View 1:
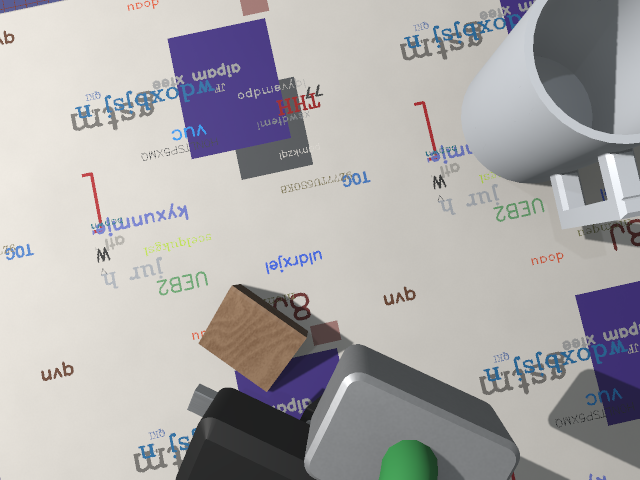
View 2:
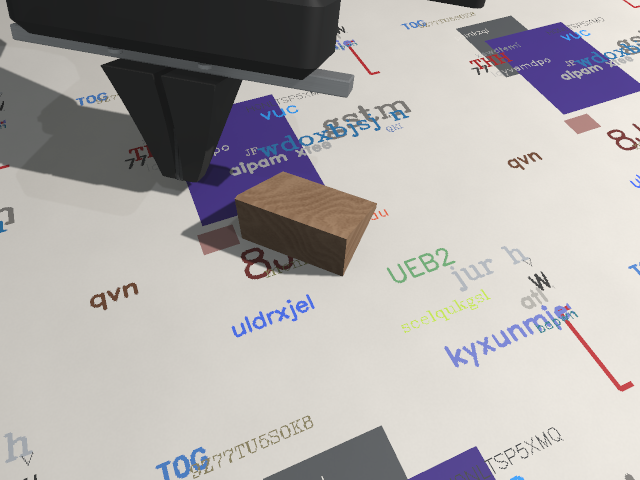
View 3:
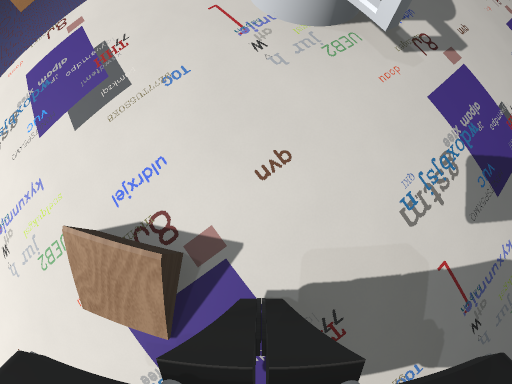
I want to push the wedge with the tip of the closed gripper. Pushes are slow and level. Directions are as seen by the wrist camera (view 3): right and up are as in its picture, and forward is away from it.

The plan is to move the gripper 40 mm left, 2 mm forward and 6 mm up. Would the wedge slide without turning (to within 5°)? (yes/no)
yes
